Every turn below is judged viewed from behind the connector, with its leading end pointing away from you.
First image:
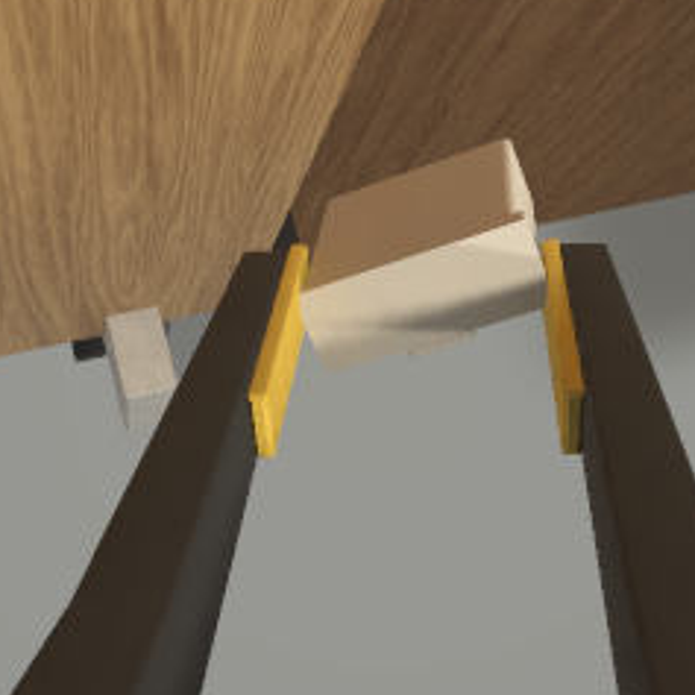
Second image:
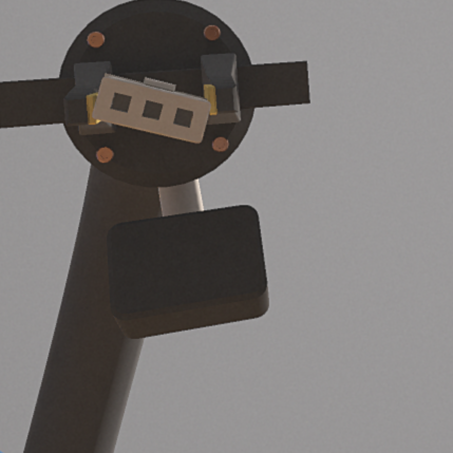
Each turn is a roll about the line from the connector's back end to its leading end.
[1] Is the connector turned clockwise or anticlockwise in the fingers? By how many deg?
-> anticlockwise, 19 degrees
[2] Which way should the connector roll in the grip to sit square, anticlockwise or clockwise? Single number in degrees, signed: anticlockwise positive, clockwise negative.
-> -19
